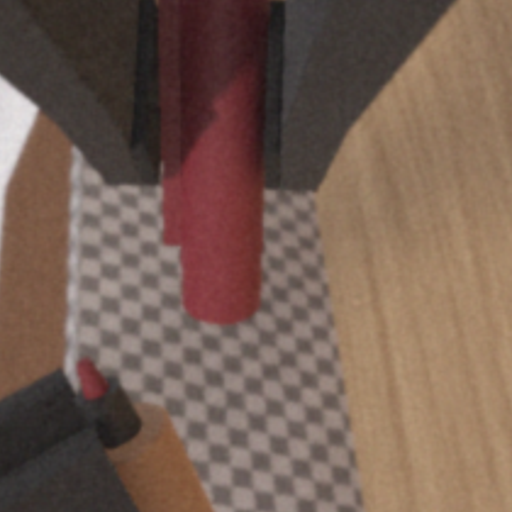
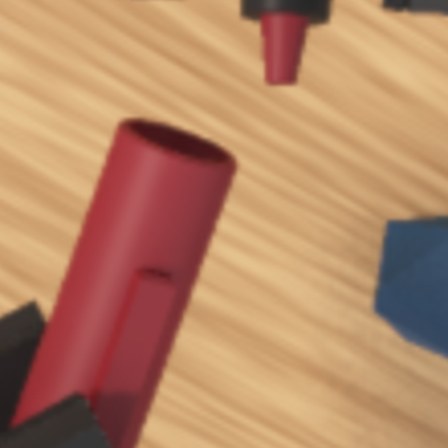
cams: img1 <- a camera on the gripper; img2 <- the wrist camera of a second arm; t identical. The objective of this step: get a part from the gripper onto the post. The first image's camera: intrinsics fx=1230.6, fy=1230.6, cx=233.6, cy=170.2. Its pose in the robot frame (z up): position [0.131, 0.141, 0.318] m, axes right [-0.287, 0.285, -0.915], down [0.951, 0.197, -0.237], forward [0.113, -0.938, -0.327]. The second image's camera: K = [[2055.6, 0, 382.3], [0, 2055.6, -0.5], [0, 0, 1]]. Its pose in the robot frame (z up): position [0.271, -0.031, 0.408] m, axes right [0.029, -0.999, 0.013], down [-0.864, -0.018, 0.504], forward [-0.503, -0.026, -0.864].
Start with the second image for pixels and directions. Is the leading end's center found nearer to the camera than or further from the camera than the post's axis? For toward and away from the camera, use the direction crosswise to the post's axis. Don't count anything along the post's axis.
further
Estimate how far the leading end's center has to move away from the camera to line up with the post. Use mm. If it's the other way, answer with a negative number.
-21
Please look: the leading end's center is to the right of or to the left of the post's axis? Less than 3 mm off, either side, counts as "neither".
left
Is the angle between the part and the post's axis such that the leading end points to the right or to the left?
right
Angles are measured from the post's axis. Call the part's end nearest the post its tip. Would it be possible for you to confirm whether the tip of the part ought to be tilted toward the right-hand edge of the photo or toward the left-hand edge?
It ought to be tilted toward the left-hand edge.
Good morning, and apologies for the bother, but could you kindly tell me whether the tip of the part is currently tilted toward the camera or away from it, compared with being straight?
Toward
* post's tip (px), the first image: (82, 361)
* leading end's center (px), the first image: (221, 301)
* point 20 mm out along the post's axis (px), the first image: (24, 245)
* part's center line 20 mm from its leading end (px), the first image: (222, 180)
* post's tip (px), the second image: (280, 84)
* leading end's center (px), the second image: (179, 141)
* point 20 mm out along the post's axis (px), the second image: (263, 343)
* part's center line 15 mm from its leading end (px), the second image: (123, 297)
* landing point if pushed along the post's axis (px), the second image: (181, 110)
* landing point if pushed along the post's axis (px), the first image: (228, 317)
